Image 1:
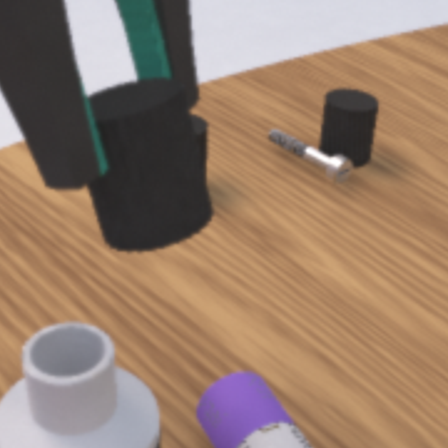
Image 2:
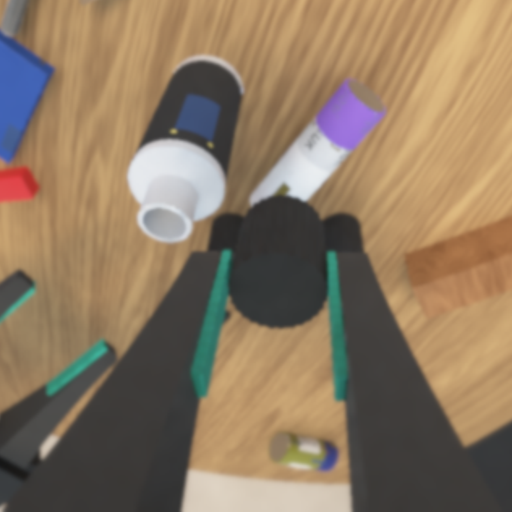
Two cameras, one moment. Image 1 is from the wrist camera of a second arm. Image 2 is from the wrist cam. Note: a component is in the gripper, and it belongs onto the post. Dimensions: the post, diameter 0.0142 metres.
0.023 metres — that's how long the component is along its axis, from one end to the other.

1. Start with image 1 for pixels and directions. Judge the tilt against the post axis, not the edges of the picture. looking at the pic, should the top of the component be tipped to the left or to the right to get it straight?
right
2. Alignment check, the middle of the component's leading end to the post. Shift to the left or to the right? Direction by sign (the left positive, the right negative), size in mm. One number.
15.6
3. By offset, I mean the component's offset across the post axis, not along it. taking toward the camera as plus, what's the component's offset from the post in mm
-26.2 mm
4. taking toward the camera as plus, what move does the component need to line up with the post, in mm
+26.2 mm
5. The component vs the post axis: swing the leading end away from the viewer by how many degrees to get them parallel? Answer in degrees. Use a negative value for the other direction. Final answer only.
9
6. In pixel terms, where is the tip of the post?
(67, 351)
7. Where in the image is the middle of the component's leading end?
(158, 224)
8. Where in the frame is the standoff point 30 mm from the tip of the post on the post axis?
(50, 180)
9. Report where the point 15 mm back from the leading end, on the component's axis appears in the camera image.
(136, 145)
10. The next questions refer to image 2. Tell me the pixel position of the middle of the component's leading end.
(282, 230)
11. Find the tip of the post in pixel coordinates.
(164, 224)
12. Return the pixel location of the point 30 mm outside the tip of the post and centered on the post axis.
(137, 323)
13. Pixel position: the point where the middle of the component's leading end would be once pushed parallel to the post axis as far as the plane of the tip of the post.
(283, 216)
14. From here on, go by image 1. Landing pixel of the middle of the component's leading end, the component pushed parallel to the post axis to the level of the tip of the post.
(158, 246)
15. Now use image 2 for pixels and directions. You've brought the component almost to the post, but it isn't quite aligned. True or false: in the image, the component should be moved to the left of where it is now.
True
